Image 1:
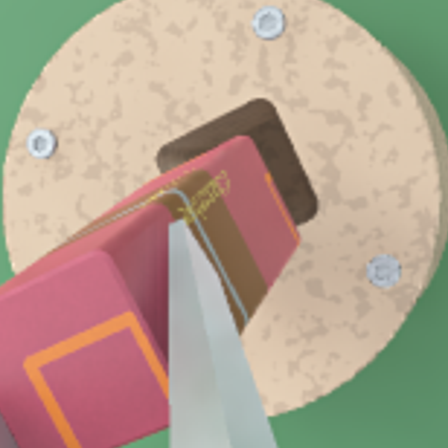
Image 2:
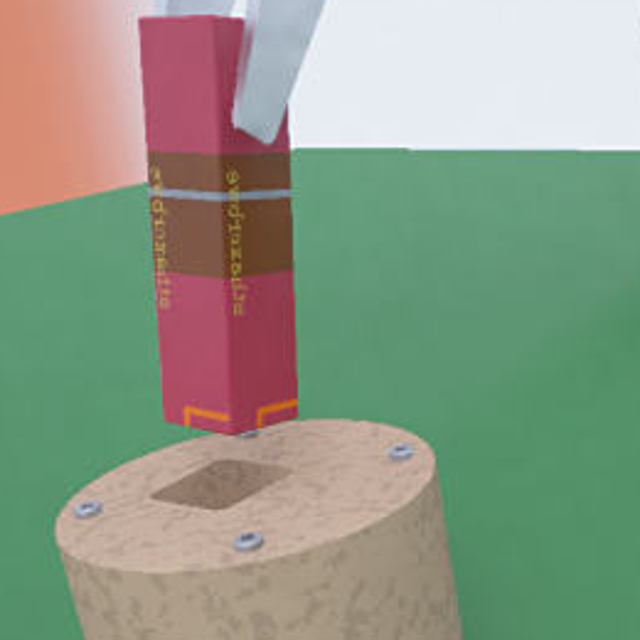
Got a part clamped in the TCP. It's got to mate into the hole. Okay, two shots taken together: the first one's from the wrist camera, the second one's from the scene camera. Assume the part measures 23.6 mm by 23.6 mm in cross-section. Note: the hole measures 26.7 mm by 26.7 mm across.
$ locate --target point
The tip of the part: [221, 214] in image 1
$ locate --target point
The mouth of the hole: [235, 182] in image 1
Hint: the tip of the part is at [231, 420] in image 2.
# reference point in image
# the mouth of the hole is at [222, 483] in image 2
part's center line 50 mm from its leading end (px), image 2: [221, 206]
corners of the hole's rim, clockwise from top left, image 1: [150, 151], [268, 91], [324, 214], [204, 269]

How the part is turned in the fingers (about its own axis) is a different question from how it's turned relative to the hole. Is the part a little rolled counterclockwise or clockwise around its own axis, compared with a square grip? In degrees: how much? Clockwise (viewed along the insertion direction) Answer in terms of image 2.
counterclockwise, 1 degree
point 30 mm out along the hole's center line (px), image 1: [199, 185]

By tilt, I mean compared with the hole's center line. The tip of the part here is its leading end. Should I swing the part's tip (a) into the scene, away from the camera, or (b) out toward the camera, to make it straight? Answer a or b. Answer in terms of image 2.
a

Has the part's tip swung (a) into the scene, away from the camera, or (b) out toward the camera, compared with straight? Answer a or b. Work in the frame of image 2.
b

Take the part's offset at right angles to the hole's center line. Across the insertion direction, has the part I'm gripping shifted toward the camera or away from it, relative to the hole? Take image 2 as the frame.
It has shifted away from the camera.

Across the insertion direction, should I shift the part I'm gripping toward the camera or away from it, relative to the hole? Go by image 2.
I should shift it toward the camera.
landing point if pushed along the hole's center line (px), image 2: [244, 476]
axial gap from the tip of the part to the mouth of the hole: 0.0146 m
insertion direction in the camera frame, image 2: [0.12, 0.91, 0.40]
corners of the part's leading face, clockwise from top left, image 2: [163, 421], [232, 405], [298, 418], [231, 436]
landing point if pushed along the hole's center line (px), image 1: [237, 210]
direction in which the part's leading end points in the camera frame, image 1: [0.32, -0.30, 0.90]

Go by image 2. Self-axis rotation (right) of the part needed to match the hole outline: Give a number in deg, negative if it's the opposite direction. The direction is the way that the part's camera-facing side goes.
0
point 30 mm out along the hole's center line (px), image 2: [195, 365]

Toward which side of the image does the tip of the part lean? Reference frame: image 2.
Left

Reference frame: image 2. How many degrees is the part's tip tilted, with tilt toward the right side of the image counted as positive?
-9°

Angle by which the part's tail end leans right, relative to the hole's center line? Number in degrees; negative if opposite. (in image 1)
1
